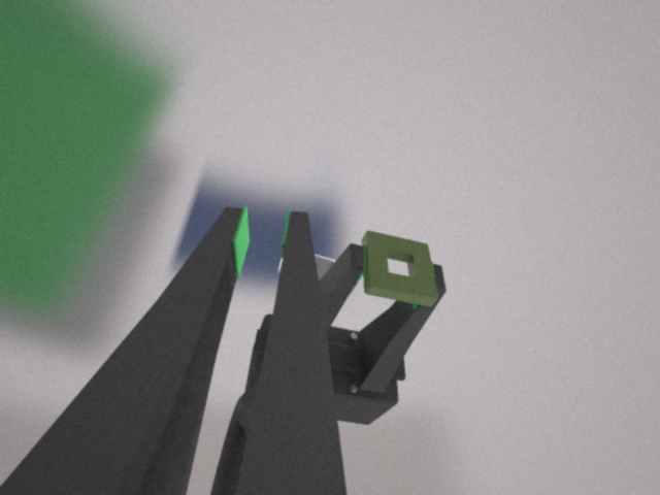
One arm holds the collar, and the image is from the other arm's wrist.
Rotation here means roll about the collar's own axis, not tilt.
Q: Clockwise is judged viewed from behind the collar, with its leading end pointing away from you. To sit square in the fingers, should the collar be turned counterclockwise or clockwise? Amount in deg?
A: counterclockwise, 2°

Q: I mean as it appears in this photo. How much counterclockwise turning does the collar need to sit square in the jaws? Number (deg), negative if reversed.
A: -2

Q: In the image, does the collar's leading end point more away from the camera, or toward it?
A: toward
